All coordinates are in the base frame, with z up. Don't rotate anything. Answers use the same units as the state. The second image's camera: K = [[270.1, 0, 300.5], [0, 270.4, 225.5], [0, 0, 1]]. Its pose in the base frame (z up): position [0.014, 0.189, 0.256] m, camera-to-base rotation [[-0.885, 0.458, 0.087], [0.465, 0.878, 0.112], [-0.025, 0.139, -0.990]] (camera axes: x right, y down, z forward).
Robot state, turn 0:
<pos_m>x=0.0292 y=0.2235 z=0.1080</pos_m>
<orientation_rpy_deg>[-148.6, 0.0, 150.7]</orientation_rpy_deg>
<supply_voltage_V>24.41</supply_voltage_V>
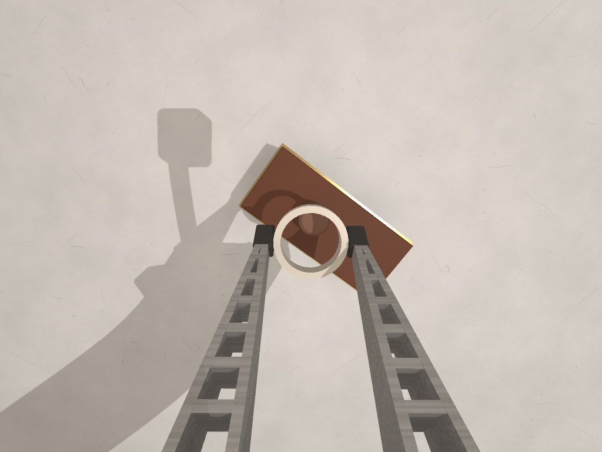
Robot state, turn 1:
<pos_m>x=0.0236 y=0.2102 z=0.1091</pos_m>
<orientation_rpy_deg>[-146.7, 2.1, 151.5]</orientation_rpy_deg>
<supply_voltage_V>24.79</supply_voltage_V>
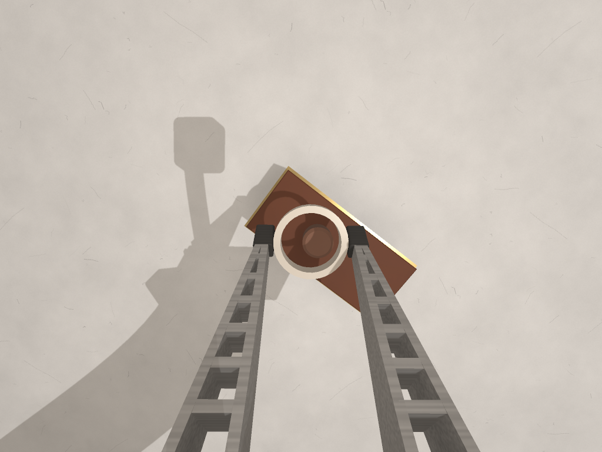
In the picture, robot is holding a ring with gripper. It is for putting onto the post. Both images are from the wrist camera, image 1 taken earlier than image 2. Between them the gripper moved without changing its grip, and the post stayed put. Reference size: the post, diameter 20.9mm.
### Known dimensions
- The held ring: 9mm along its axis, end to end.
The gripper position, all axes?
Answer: x=0.0236 y=0.2102 z=0.1091
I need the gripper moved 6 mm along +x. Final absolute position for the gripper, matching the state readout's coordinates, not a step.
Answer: x=0.0296 y=0.2102 z=0.1091
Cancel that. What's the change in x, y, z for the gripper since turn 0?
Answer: x=-0.0056 y=-0.0133 z=0.0011
